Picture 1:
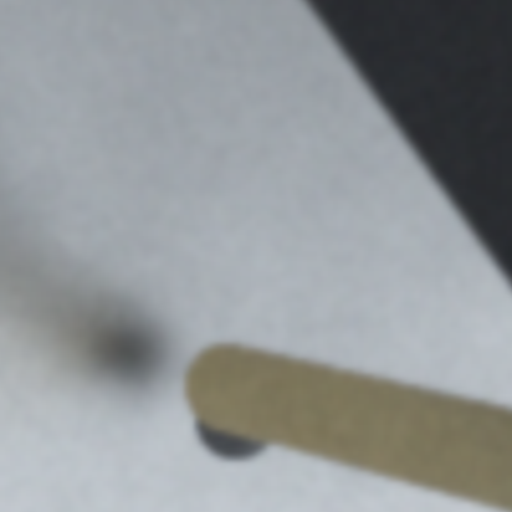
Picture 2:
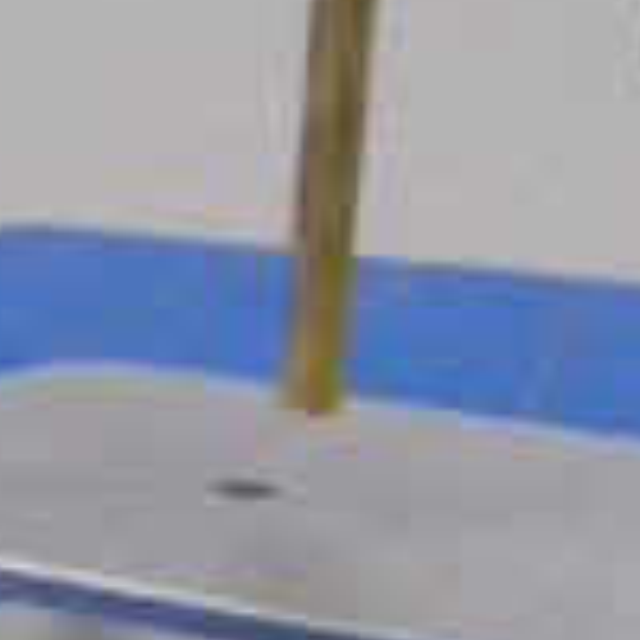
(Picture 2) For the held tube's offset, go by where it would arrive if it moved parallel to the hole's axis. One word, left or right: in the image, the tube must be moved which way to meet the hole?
left
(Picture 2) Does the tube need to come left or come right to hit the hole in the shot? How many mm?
Left, 5.6 mm
